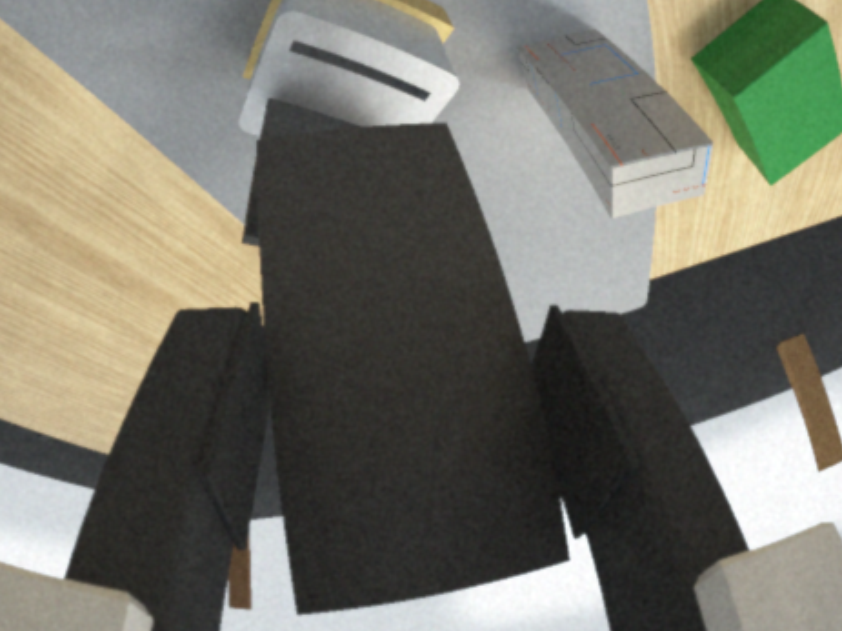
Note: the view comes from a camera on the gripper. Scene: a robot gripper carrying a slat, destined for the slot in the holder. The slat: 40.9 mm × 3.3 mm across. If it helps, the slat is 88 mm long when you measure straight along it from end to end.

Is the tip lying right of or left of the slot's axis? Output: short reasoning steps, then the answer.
Tip at [352, 132], slot at [363, 70]
Gap along the axis ≈ 33.5 mm
Pushed straight in, it lands at [350, 62]
Its miss has a component of 12.5 px left
Scale that way ≈ 3.75 px/mm
Offset = 12.5 / 3.75 = 3.3 mm
Answer: left
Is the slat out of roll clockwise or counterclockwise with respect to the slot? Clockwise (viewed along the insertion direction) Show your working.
Across its tip, its midline runs from [257, 145] to [445, 127]
Matched to the slot, that would run from [259, 112] to [431, 155]
So it's rolled about 26° counterclockwise
Answer: counterclockwise
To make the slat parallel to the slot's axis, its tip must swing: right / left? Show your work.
Tip at [352, 132]
50 mm back along its center line: [397, 347]
If it were straight, that would be at [360, 341]
The difference has a component of 37.8 px right
At about 6.54 px/mm, that's 37.8 / 6.54 = 5.8 mm
Its rear end leans asin(5.8 / 50) = 7° that way, so its tip points left
Answer: right
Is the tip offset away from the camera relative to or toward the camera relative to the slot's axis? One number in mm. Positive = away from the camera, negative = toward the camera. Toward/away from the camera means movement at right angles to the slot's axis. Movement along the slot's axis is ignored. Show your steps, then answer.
Tip at [352, 132], slot at [363, 70]
Gap along the axis ≈ 33.5 mm
Pushed straight in, it lands at [350, 62]
Its miss has a component of 8.1 px toward the camera
Scale that way ≈ 3.04 px/mm
Offset = 8.1 / 3.04 = 2.7 mm
Answer: -2.7
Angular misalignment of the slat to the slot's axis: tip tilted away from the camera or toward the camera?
toward
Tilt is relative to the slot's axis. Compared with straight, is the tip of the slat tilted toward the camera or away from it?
The tip is tilted 4° toward the camera.
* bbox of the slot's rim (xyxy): [288, 40, 431, 101]
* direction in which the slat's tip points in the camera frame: [-0.14, -0.94, 0.31]
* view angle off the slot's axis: 29 degrees
